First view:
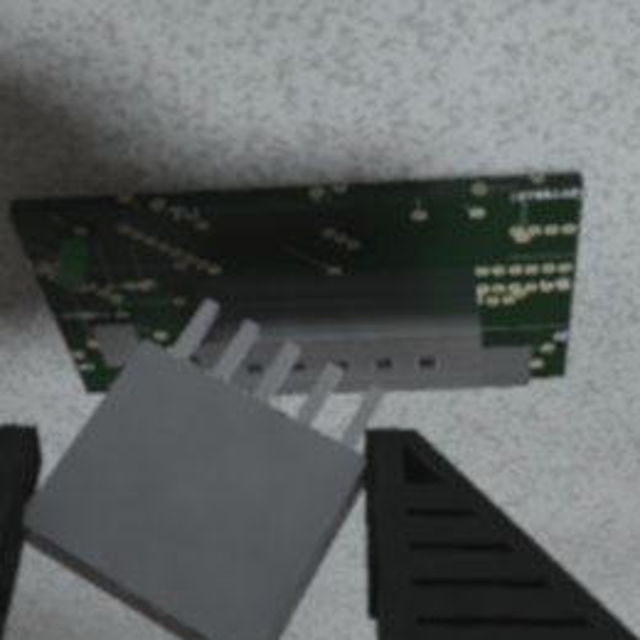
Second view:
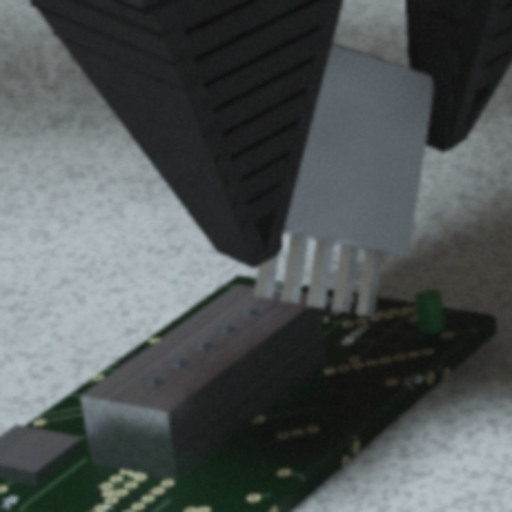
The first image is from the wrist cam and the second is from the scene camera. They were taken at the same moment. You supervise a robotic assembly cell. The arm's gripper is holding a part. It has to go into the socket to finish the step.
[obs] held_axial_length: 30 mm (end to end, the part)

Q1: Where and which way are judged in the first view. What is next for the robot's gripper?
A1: Tilt the part's tail end 29 degrees right and 4 degrees closer to the camera, pivoting on its leading end. Roll it 5 degrees counterclockwise, as seen from its tail end. Move the part 5 mm right and 14 mm farther from the camera. Then push it straight in.
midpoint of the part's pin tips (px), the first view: (293, 346)
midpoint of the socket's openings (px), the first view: (340, 367)
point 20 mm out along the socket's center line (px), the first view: (341, 534)
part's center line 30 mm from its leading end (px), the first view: (134, 600)
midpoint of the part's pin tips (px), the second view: (315, 306)
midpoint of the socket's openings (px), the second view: (204, 345)
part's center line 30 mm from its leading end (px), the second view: (352, 56)
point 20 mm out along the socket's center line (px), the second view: (182, 191)
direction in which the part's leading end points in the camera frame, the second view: [-0.15, 0.99, -0.05]
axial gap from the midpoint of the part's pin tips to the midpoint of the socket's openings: 6 mm
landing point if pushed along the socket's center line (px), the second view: (320, 348)
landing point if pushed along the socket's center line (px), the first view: (294, 302)
